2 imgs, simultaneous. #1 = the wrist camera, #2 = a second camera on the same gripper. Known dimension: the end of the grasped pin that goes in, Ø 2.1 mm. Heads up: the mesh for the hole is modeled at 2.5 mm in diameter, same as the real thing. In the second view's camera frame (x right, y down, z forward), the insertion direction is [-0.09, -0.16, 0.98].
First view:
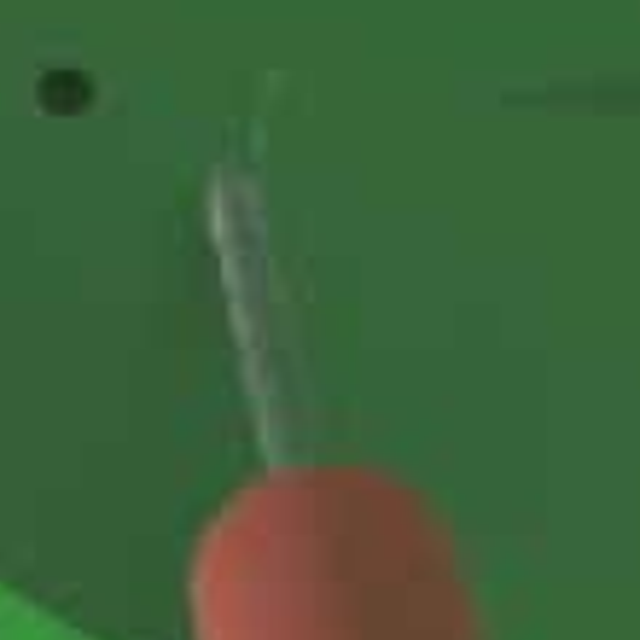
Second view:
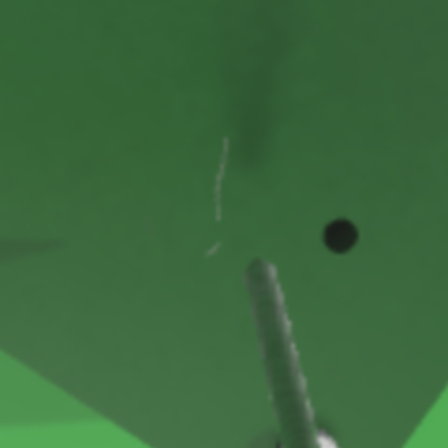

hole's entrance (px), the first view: (66, 92)
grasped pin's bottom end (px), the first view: (224, 165)
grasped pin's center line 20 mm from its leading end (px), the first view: (268, 347)
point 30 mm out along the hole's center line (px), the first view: (45, 448)
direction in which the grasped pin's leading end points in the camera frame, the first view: [-0.02, -0.29, 0.96]
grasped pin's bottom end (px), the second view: (256, 258)
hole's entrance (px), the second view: (340, 236)
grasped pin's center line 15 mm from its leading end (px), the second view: (276, 343)
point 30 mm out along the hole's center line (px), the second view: (437, 347)
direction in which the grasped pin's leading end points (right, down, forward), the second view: [-0.02, -0.29, 0.96]
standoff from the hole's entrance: 6.5 mm
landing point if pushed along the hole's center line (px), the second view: (241, 237)
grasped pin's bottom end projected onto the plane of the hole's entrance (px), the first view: (223, 97)
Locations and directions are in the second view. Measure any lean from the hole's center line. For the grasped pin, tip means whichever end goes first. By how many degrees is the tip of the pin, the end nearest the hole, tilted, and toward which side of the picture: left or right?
4° to the right
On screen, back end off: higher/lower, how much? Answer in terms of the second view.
Lower, 7°
